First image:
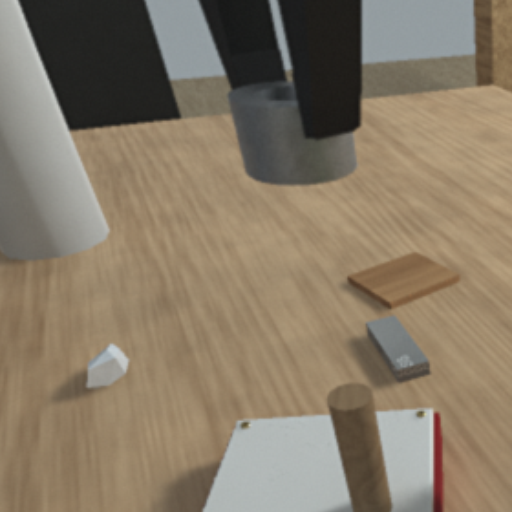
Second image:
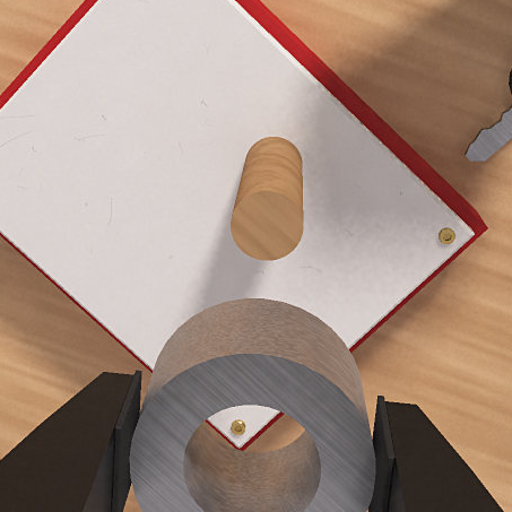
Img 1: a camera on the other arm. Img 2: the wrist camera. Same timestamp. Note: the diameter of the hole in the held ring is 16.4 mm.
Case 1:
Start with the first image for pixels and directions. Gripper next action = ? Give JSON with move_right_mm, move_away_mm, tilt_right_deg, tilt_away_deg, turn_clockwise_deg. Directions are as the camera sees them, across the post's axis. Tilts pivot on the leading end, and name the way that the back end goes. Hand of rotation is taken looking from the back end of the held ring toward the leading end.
{"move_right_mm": 0.0, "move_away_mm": 1.2, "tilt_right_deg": -1, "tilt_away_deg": 0, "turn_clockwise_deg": 0}
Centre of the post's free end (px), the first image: (349, 396)
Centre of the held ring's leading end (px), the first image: (302, 167)
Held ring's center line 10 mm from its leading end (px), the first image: (295, 129)
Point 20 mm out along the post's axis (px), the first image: (340, 349)
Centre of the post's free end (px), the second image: (266, 226)
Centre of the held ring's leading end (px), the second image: (255, 398)
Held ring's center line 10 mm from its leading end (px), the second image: (253, 433)
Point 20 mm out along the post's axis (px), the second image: (263, 255)
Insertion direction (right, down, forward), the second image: [0.09, -0.23, 0.97]
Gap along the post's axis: 80.1 mm
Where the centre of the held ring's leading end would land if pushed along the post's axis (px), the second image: (271, 229)
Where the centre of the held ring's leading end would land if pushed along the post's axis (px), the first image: (350, 398)
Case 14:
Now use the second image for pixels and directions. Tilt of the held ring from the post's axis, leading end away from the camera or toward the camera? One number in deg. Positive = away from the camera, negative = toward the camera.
1
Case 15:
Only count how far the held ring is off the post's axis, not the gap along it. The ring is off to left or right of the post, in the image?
Right
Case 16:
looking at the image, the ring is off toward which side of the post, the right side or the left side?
the right side
